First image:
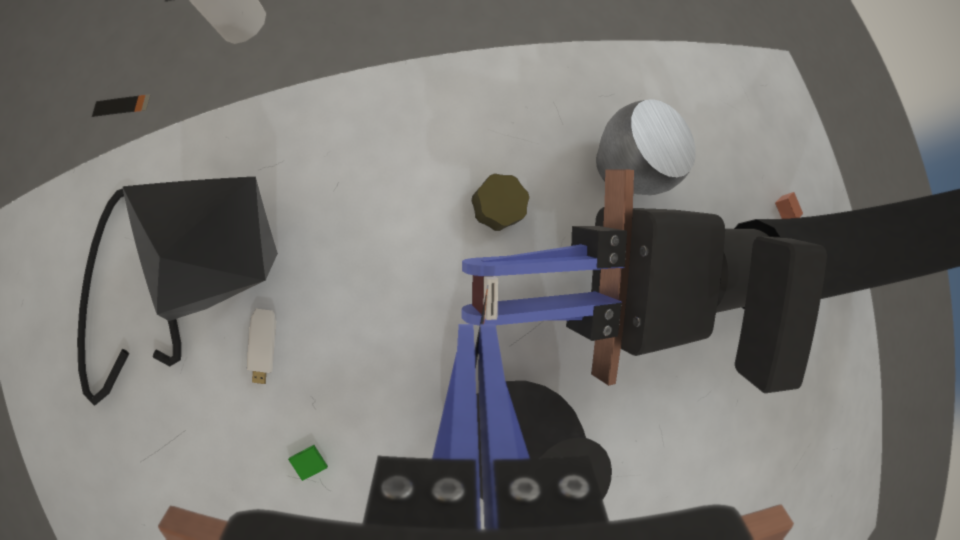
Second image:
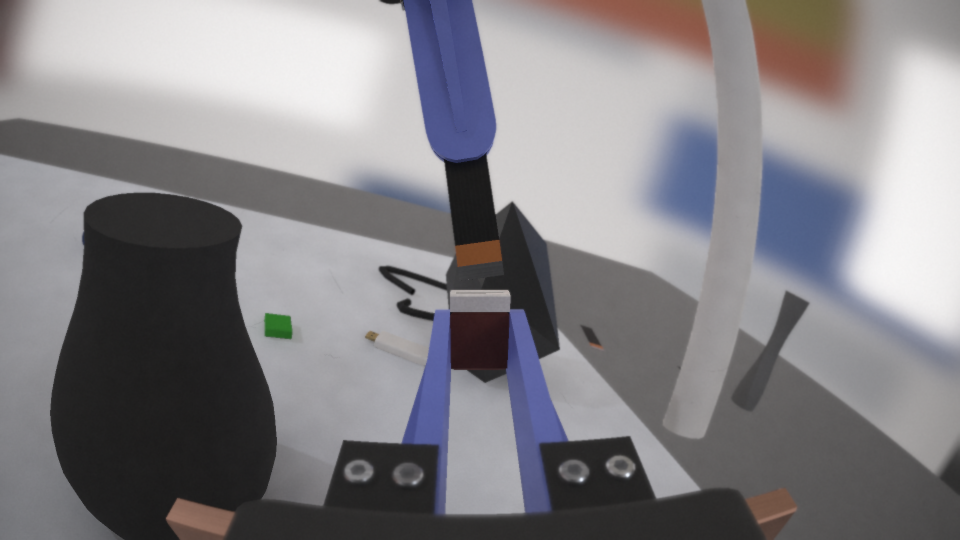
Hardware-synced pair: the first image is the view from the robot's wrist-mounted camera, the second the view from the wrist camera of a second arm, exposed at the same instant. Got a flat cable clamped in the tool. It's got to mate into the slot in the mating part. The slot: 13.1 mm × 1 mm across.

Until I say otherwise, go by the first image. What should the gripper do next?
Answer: Swing the flat cable's tail end 21 degrees to the right and 7 degrees toward the top of the picture, pivoting on its tip. Roll it 3 degrees anticlockwise, as seen from its tail end. Shift the flat cable 3.5 mm to the right and 0.6 mm toward the bottom of the picture. Then push it straight in.

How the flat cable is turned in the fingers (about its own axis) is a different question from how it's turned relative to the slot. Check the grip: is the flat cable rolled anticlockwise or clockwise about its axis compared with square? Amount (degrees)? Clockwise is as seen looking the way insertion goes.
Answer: Clockwise, 3 degrees
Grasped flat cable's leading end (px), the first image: [486, 300]
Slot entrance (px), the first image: [492, 299]
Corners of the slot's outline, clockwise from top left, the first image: [491, 283], [494, 283], [493, 315], [491, 316]
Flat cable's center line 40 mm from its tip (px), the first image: [476, 352]
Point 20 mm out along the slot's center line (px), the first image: [510, 314]
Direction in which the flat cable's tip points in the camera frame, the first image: [0.12, -0.31, 0.94]
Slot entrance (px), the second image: [479, 292]
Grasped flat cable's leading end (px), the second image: [481, 277]
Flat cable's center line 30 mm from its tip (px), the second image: [467, 175]
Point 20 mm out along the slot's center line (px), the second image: [480, 220]
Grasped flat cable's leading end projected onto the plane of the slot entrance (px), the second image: [481, 288]
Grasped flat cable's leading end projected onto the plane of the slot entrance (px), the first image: [484, 298]

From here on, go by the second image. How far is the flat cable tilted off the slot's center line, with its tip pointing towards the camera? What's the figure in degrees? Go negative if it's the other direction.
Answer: 20

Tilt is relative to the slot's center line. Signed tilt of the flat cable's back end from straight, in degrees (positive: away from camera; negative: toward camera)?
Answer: +20°

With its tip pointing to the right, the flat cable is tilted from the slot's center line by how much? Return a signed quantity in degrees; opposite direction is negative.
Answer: 8

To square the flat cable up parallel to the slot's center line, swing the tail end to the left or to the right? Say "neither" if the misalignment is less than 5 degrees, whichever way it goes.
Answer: Right

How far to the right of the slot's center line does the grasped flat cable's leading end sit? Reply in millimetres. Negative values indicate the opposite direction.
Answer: 0.5
